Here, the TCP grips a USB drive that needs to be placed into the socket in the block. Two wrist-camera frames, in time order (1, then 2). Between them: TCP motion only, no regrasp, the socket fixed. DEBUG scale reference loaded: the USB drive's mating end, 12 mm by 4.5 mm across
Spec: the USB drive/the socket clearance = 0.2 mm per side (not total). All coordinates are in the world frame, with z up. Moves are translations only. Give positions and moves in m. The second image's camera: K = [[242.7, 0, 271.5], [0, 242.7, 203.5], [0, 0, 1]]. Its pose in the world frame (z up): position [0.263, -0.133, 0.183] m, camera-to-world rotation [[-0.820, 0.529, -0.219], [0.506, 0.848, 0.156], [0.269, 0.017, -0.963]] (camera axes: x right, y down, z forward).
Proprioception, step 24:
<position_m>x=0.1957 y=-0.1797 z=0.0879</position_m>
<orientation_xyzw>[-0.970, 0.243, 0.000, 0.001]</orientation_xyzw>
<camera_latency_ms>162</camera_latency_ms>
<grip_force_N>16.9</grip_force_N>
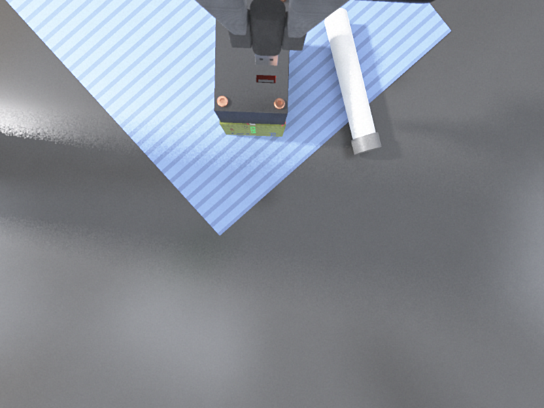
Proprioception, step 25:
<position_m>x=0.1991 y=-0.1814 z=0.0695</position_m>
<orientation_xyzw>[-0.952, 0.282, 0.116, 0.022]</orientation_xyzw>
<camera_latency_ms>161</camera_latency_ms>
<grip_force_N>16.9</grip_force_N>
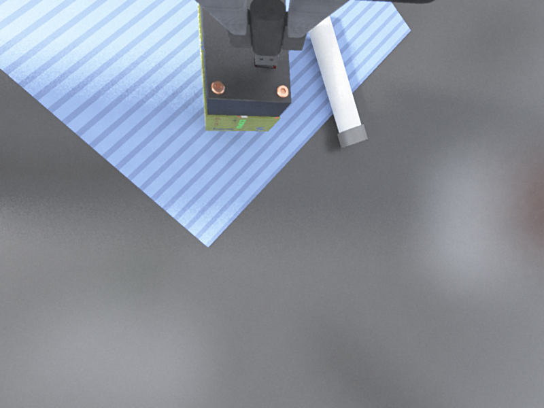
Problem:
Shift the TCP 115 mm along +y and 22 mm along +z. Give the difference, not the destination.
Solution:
x=0.0000 y=0.1150 z=0.0220

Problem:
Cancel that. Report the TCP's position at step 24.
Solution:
x=0.1957 y=-0.1797 z=0.0879
